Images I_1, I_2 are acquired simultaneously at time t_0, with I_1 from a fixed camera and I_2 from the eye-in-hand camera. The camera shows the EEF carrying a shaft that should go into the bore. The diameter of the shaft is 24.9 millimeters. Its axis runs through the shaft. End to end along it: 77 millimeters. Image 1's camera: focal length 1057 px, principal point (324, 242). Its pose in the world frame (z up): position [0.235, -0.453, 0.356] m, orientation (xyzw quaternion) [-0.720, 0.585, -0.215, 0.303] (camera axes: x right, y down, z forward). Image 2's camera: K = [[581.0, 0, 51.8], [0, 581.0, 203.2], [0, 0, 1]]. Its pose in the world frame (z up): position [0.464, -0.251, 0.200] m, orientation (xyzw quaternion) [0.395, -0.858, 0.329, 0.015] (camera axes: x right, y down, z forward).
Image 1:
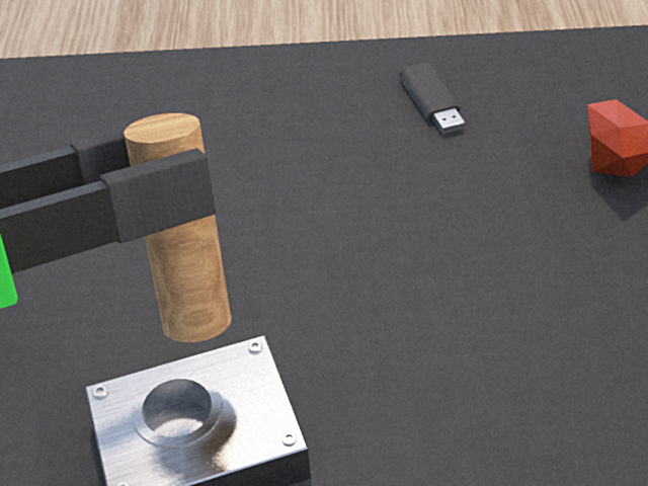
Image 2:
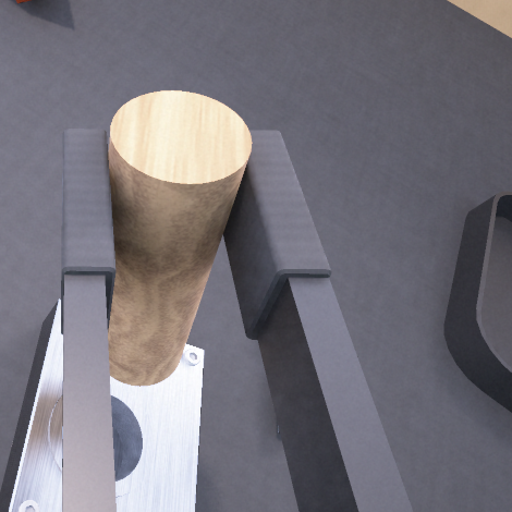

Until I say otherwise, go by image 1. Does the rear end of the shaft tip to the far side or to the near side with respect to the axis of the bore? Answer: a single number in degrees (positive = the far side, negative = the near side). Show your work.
If it were straight, the shaft would be seen about 40° from end-on
It's seen about 58° from end-on
Its rear end leans 58 - 40 = 18° to the far side, so its tip points to the near side
Final answer: 18

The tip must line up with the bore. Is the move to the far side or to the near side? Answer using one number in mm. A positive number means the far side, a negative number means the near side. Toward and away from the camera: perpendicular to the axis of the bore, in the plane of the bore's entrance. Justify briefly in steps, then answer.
Image 1: tip at (197, 323), bore at (176, 406)
Image 2: tip at (136, 343), bore at (102, 435)
Let g be the gap along the axis, d the offset away from image 1's camera, and s the offset to the right in image 1
s ≈ 14.2 mm
In image 1 it looks 27.3 mm out along the axis: 0.59 g + 0.81 d - 0.02 s = 27.3
In image 2 it looks 21.0 mm out along the axis: 0.42 g - 0.59 d + 0.69 s = 21.0
Solving: g = 36.8 mm, d = 7.2 mm
Final answer: -7.2
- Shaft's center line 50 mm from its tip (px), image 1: (174, 199)
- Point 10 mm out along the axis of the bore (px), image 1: (172, 391)
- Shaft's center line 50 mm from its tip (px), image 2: (160, 228)
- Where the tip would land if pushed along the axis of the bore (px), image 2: (91, 384)
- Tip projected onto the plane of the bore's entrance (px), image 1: (209, 383)

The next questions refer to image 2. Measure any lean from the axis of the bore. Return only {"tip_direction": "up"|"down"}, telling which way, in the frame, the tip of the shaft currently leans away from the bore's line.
{"tip_direction": "down"}

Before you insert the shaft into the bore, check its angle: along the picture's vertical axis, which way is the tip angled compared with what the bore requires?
Down

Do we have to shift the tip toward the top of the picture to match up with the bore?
No

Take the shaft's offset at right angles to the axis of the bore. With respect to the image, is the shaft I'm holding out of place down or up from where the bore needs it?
up

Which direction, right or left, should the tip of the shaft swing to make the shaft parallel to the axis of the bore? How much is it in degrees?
Left, 17 degrees

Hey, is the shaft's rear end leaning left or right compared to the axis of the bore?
Left
